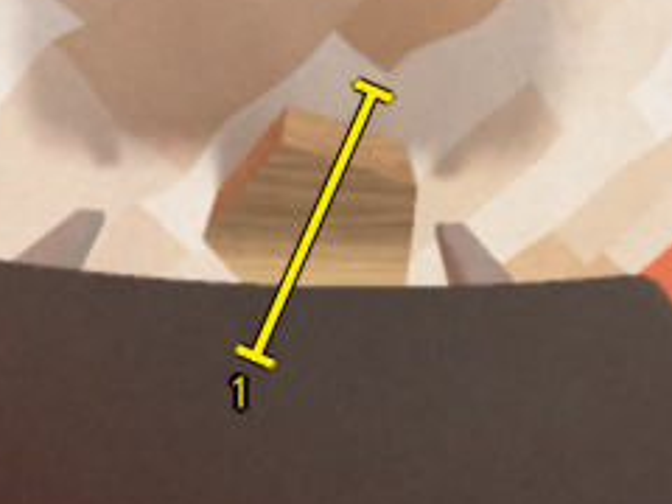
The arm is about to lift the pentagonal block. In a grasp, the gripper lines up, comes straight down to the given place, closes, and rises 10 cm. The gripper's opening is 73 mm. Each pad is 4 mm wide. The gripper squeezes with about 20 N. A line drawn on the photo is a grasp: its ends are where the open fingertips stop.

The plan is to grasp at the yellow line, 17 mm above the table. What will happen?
It's held firmly, and lifts cleanly.
